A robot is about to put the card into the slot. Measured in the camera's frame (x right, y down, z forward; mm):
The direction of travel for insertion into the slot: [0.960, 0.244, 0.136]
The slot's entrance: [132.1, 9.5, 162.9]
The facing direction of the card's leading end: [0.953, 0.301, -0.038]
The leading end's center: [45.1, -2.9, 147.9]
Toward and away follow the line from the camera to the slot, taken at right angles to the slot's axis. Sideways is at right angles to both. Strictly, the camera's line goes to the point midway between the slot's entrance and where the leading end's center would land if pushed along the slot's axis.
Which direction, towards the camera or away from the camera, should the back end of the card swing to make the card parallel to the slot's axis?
towards
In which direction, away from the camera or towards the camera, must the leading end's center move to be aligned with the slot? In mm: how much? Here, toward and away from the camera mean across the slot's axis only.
away, 4.1 mm
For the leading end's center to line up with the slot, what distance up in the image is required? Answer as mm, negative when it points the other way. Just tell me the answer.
9.0
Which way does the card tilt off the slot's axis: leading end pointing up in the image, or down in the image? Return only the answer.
down
